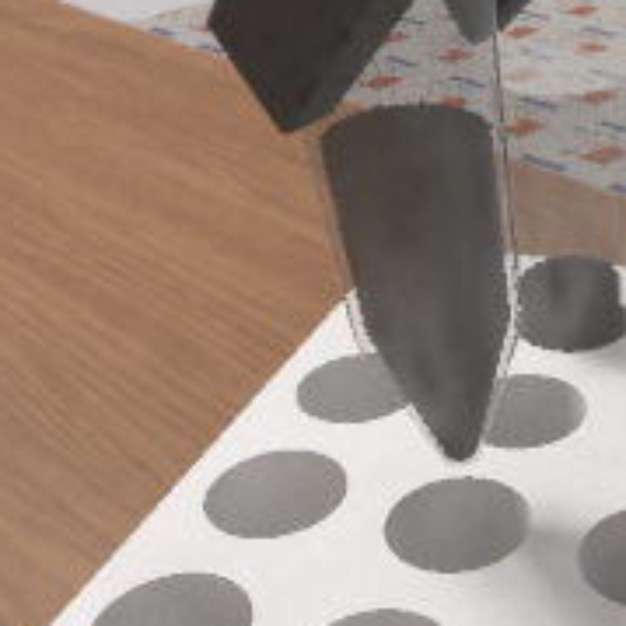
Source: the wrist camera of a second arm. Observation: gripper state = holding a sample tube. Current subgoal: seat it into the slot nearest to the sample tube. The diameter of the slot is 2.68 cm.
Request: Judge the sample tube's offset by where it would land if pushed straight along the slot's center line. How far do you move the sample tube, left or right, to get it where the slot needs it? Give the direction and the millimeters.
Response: 2.6 mm left

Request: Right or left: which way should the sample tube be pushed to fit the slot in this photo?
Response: It should be pushed to the left.

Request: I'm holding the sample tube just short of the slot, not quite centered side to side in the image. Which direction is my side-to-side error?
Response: Rightward.

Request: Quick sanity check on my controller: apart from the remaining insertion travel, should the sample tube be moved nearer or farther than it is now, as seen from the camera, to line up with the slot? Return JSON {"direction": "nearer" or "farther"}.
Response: {"direction": "nearer"}

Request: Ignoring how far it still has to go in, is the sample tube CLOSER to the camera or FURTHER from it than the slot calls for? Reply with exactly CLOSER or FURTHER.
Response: FURTHER
